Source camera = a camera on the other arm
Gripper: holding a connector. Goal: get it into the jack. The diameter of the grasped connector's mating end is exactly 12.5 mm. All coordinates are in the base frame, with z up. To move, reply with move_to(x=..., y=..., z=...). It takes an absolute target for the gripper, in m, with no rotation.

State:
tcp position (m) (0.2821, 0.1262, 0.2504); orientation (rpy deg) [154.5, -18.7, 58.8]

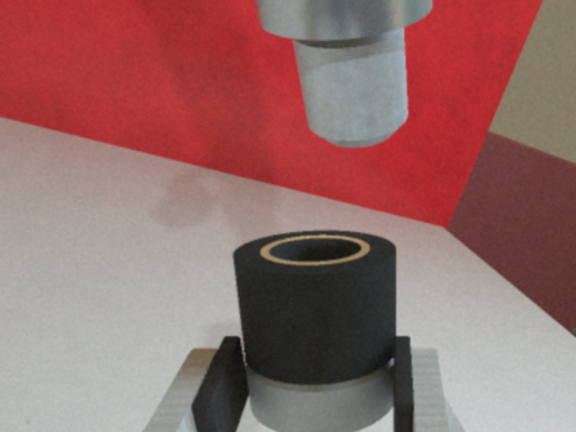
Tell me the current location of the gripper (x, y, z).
(0.2821, 0.1262, 0.2504)
